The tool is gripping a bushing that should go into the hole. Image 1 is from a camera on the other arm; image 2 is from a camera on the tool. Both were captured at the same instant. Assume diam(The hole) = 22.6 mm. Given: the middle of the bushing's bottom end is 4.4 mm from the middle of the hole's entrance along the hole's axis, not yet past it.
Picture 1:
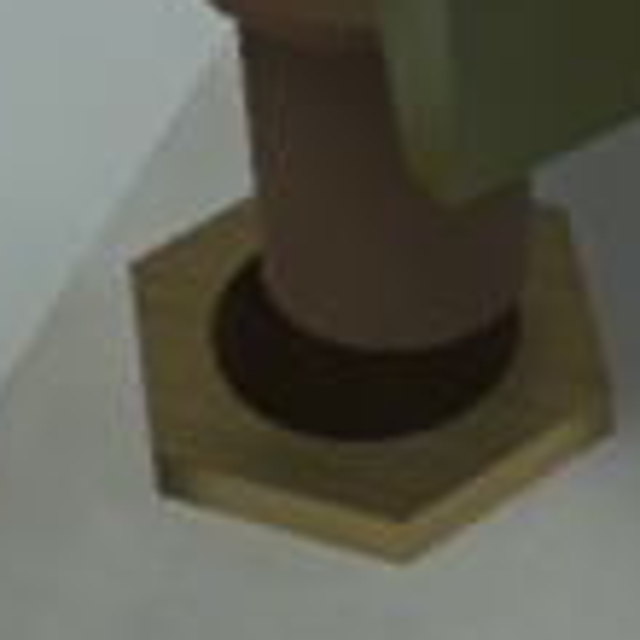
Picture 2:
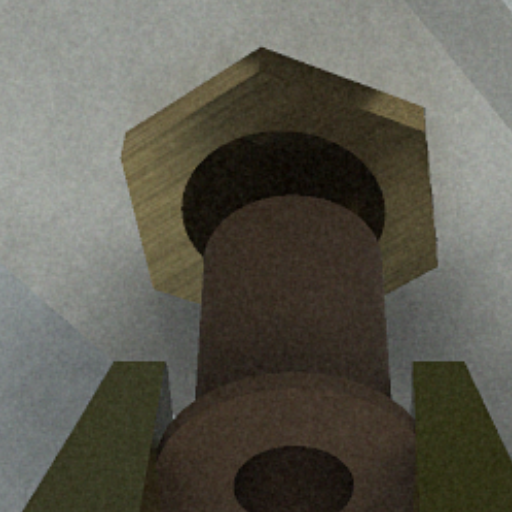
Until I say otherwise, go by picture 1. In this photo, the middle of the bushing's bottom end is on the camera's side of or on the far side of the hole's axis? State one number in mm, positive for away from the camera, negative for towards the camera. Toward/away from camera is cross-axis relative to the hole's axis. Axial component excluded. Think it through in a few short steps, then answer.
Picture 1: tip at (397, 253), hole at (364, 325)
Picture 2: tip at (293, 264), hole at (283, 213)
Let g be the gap along the axis, d the offset away from picture 1's camera, and s the offset to the right in picture 1
s ≈ 2.6 mm
In picture 1 it looks 5.0 mm out along the axis: 0.69 g + 0.72 d - 0.01 s = 5.0
In picture 2 it looks 1.4 mm across the axis (right is positive): 0.9 d - 0.43 s = 1.4
Solving: g = 4.4 mm, d = 2.8 mm
Final answer: 2.8
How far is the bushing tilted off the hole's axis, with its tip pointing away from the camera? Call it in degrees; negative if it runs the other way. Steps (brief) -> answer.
If it were straight, the bushing would be seen about 45° from end-on
It's seen about 47° from end-on
Its back end leans 47 - 45 = 2° away from the camera, so its tip points towards the camera
Final answer: -2
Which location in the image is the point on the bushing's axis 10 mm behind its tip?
(390, 148)
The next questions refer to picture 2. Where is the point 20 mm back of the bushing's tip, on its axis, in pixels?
(293, 398)
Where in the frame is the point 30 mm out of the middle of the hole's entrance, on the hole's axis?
(272, 412)
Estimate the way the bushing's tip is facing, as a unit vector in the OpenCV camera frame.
[-0.03, -0.63, 0.77]
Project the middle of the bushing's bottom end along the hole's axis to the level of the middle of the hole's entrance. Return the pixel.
(294, 239)
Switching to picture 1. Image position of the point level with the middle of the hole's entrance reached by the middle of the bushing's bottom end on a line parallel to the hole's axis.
(399, 296)
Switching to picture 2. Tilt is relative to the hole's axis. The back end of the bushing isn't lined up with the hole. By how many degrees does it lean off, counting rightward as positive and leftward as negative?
+2°
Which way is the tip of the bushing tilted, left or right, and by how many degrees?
Left, 2 degrees
